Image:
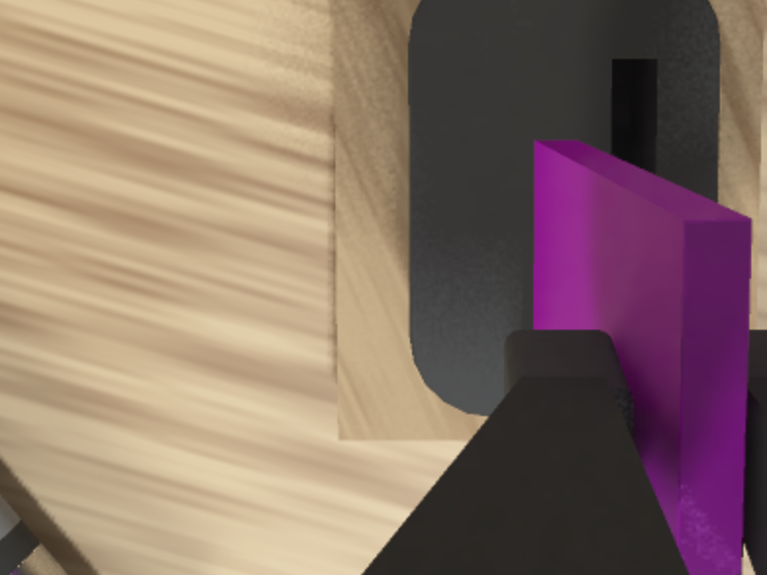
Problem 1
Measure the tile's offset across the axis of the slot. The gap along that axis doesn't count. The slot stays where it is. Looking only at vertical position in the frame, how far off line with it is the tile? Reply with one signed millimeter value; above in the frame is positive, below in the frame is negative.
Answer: -10.5 mm
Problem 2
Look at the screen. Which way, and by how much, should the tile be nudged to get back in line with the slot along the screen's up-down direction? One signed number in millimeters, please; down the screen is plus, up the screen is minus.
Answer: -10.5 mm
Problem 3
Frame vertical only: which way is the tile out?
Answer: Toward the bottom
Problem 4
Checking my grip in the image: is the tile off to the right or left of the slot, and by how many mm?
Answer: Left, 12.0 mm
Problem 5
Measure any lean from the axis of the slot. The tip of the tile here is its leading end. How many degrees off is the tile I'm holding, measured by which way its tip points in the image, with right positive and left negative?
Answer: -6°
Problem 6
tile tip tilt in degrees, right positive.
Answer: -6
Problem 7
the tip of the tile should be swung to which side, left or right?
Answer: right
